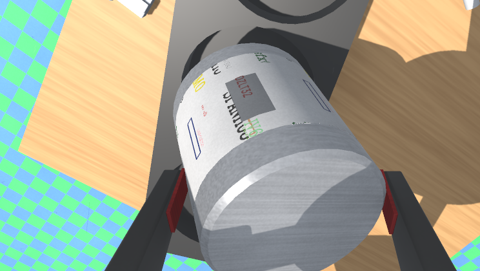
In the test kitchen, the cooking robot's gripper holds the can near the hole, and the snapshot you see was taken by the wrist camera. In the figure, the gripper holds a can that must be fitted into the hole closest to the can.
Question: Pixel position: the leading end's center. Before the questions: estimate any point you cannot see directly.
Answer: (244, 109)
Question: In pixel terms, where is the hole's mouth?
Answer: (248, 96)
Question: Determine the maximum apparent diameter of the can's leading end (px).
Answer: 132 px
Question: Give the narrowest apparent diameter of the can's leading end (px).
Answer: 110 px
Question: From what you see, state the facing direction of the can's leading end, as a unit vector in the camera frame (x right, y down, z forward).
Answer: [-0.31, -0.66, 0.69]
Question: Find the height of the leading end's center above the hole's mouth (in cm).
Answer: 2.0 cm
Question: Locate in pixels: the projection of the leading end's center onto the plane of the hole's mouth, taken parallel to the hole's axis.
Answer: (248, 93)
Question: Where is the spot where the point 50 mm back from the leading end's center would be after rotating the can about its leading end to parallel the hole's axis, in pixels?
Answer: (231, 164)
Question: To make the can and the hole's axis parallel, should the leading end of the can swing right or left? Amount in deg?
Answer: right, 21°
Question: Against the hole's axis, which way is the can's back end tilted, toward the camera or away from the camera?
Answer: away
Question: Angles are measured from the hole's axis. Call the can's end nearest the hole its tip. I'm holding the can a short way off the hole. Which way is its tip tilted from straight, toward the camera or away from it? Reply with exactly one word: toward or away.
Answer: toward
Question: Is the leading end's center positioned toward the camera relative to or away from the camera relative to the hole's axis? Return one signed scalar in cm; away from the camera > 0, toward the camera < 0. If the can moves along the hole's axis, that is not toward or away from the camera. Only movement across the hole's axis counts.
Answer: -0.1
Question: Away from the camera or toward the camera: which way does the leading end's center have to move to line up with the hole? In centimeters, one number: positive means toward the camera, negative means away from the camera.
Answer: -0.1
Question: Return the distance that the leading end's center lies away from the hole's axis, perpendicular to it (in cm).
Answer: 0.1 cm
